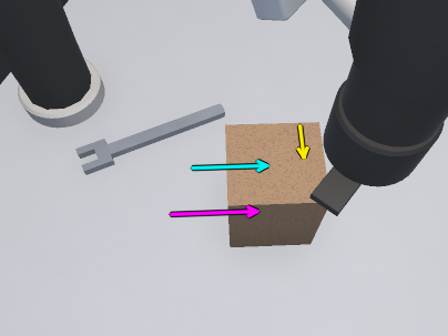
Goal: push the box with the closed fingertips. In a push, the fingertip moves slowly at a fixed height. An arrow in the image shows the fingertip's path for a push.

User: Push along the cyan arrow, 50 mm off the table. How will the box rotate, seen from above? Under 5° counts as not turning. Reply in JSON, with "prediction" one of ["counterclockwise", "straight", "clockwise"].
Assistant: {"prediction": "clockwise"}
